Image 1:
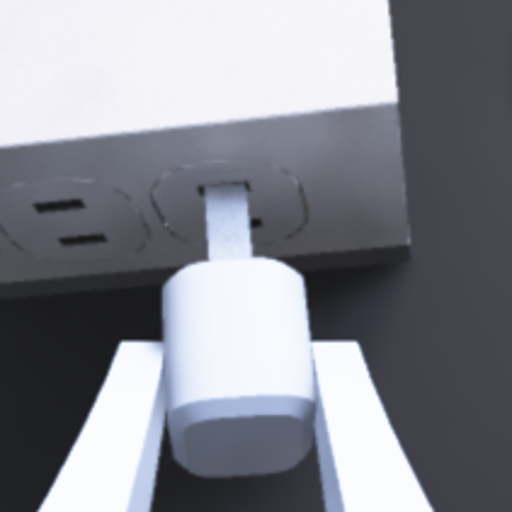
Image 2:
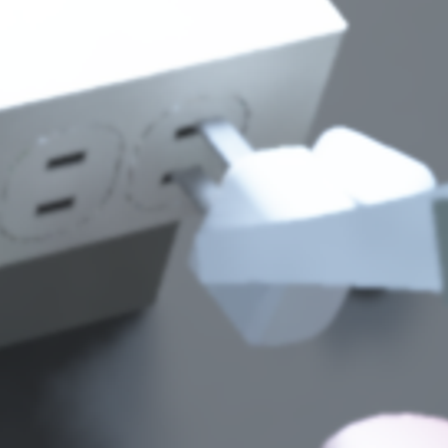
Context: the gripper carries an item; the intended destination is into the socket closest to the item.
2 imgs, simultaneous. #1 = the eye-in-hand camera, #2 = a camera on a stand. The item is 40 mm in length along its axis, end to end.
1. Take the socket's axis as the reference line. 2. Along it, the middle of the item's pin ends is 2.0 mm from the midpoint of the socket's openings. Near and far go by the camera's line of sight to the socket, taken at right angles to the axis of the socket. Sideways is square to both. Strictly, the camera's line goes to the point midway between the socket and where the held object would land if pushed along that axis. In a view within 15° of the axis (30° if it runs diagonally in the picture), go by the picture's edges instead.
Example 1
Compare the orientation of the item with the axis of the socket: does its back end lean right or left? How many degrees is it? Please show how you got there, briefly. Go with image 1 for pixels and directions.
Leading end at [225, 206]
30 mm back along its center line: [238, 380]
If it were straight, that would be at [228, 384]
The difference has a component of 10.4 px right
At about 6.78 px/mm, that's 10.4 / 6.78 = 1.5 mm
Its back end leans asin(1.5 / 30) = 3° that way, so its leading end points left
=> 3 degrees right
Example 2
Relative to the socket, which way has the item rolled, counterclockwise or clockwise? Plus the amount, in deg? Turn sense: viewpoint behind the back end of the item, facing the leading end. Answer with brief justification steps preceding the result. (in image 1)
Across its leading end, its midline runs from [205, 207] to [245, 204]
Matched to the socket, that would run from [206, 209] to [244, 203]
So it's rolled about 10° clockwise
=> 10 degrees clockwise
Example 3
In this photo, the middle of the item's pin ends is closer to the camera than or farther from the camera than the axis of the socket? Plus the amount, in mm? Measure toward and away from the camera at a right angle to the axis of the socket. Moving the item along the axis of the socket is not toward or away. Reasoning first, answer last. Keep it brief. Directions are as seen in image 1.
Image 1: leading end at [225, 206], socket at [231, 207]
Image 2: leading end at [195, 145], socket at [186, 153]
Let g be the gap along the axis, d the offset away from image 1's camera, and s the offset to the right in image 1
s ≈ -0.9 mm
In image 1 it looks -0.2 mm out along the axis: 0.88 g + 0.47 d = -0.2
In image 2 it looks 2.2 mm across the axis (right is positive): -0.69 d + 0.72 s = 2.2
Solving: g = 2.0 mm, d = -4.1 mm
=> 4.1 mm closer
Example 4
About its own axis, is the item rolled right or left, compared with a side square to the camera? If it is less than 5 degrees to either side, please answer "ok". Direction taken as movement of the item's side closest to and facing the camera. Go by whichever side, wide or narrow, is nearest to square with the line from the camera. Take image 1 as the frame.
ok
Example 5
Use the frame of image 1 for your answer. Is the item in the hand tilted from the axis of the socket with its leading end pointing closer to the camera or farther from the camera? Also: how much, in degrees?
3 degrees farther
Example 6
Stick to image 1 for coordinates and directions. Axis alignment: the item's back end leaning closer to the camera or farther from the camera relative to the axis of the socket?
closer
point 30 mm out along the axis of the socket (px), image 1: [234, 380]
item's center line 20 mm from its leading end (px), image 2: [253, 216]
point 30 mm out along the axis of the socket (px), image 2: [264, 266]
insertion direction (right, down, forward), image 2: [-0.38, -0.68, 0.62]
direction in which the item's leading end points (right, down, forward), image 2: [-0.44, -0.64, 0.63]
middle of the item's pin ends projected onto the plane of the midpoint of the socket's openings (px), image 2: [190, 138]
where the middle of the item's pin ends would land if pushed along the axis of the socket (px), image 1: [225, 195]
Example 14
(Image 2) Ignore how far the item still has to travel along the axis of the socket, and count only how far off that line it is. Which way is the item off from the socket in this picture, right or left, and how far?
Right, 2.2 mm
